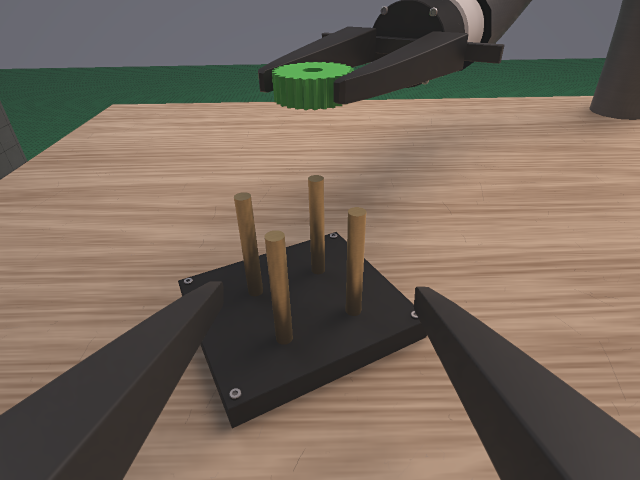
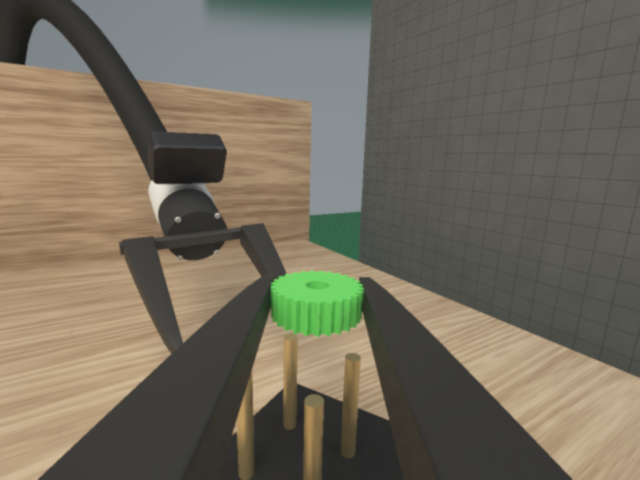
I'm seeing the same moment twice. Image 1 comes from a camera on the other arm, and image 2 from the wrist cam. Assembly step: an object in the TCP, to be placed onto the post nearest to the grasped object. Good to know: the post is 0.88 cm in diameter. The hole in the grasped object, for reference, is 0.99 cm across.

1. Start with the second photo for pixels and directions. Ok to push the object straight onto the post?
Yes. It's lined up and straight, so push it straight on.
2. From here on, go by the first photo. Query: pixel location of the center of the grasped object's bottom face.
(313, 98)
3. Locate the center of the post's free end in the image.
(315, 178)
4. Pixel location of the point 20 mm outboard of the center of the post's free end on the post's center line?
(314, 143)
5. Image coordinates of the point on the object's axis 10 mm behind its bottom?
(313, 77)
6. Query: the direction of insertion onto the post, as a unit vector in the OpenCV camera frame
[0.01, 0.83, 0.56]
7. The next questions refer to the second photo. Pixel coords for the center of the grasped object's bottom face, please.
(316, 314)
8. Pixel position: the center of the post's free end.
(314, 400)
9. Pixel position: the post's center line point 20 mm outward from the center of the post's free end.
(315, 361)
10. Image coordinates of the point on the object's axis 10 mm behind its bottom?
(317, 292)
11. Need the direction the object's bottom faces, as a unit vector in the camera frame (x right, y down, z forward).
[-0.03, 0.97, 0.23]
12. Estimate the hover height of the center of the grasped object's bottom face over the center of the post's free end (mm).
43.0 mm
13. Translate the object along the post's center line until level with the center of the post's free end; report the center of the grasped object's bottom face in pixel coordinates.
(314, 400)
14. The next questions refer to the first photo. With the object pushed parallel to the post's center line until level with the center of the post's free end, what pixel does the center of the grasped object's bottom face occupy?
(315, 178)
